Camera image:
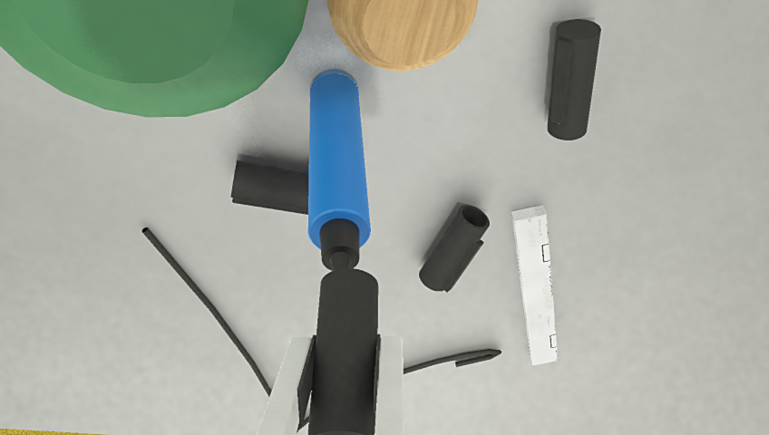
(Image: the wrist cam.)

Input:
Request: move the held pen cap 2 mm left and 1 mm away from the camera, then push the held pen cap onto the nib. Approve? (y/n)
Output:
No. Tilt the held pen cap's back end 4.6° right and 6.8° towards the camera, pivoting on its leading end. Then make that move, and push it straight on.
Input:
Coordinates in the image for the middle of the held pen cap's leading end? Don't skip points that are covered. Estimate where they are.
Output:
(349, 284)
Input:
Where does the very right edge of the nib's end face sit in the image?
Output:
(347, 277)
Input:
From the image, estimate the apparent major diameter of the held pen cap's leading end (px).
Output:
58 px
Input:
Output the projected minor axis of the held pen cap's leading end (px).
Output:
33 px
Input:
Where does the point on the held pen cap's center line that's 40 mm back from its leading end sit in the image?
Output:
(343, 410)
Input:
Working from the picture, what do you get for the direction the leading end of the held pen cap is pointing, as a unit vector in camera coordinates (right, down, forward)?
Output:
[0.01, -0.76, 0.65]
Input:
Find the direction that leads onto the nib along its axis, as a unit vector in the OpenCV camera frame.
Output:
[-0.08, -0.67, 0.73]
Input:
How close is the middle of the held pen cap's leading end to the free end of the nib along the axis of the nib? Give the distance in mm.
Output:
4 mm
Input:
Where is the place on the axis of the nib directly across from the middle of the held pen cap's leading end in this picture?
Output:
(341, 287)
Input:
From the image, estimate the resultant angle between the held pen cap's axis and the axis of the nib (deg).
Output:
8.2°
